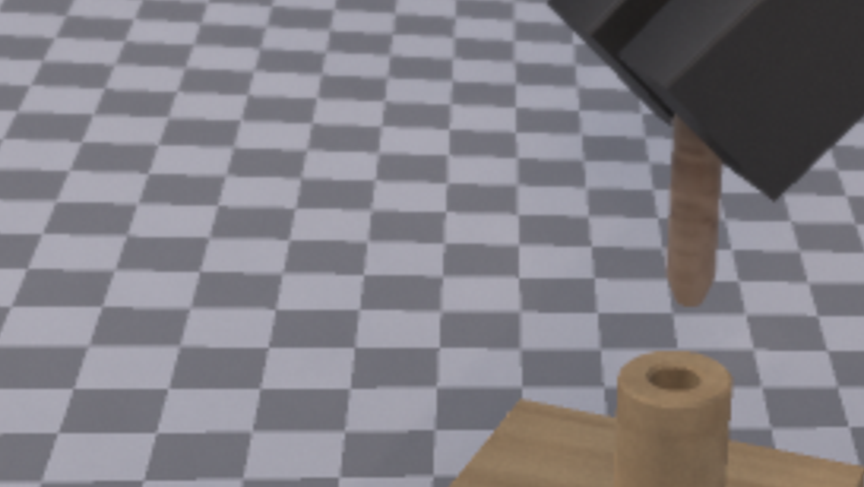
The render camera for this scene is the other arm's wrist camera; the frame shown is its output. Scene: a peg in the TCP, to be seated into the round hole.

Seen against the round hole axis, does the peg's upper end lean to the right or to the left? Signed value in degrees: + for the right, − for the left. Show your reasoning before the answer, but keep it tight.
Tip at (689, 300)
10 mm back along its center line: (694, 211)
If it were straight, that would be at (694, 211)
The difference has a component of 0.0 px to the left
At about 10.37 px/mm, that's 0.0 / 10.37 = 0.0 mm
Its upper end leans asin(0.0 / 10) = 0° that way
So: 0

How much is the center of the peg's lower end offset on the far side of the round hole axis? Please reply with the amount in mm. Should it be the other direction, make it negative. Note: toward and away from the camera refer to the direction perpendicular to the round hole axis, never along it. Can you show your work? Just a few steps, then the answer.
Tip at (689, 300), round hole at (675, 376)
Gap along the axis ≈ 10.0 mm
Pushed straight in, it lands at (684, 383)
Its miss has a component of 7.3 px nearer to the camera
Scale that way ≈ 4.85 px/mm
Offset = 7.3 / 4.85 = 1.5 mm
So: -1.5

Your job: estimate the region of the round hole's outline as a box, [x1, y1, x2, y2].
[650, 363, 701, 388]

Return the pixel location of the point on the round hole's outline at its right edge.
(701, 377)

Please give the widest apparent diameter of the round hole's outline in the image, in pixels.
50 px

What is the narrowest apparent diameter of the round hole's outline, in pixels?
25 px

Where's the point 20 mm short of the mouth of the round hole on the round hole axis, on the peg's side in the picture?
(685, 204)

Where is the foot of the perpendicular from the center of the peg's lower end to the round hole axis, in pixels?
(680, 292)
